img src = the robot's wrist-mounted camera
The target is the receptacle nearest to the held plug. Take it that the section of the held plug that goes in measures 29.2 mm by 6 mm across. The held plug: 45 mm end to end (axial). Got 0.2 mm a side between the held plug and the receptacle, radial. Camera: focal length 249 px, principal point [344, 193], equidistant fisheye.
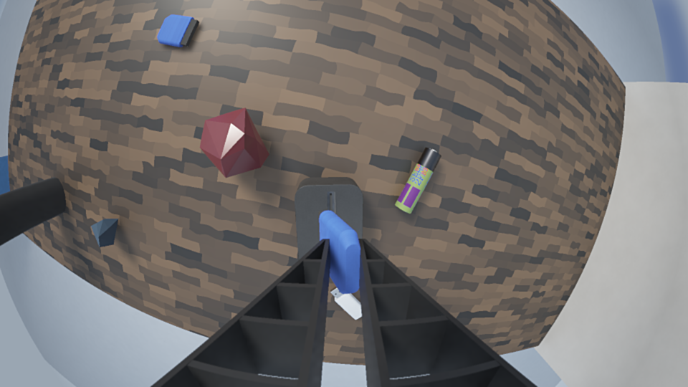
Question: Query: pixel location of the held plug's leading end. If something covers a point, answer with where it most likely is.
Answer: [323, 234]

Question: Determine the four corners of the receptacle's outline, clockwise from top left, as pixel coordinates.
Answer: [327, 191], [334, 191], [335, 225], [327, 225]

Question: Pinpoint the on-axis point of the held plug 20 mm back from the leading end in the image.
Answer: [334, 247]

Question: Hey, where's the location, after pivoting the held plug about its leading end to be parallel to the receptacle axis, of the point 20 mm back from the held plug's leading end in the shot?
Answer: [324, 249]

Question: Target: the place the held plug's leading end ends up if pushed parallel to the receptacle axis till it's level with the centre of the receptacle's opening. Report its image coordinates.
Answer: [322, 205]

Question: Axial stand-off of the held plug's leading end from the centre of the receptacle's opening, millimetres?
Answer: Hard to tell from this far: probably 42 to 63 mm. A closer look would settle it.

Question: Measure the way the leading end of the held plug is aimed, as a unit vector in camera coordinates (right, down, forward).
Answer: [-0.36, -0.21, 0.91]

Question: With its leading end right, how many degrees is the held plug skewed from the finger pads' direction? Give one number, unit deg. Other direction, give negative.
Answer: -21

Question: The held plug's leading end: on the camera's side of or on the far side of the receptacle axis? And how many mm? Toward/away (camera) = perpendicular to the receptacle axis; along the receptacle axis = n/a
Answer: 4 mm to the camera's side

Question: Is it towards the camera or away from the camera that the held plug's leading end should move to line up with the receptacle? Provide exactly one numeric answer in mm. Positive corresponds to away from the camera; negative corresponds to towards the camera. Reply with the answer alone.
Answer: +4

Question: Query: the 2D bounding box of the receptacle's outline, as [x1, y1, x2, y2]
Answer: [327, 191, 335, 225]

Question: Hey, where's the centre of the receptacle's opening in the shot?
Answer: [331, 208]

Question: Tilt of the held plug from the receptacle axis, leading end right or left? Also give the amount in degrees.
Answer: 16 deg left

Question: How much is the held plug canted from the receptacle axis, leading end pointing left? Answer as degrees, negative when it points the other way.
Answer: +16

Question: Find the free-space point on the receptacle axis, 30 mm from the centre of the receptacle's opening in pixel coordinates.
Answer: [333, 221]

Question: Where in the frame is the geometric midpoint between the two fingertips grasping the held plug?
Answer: [343, 253]
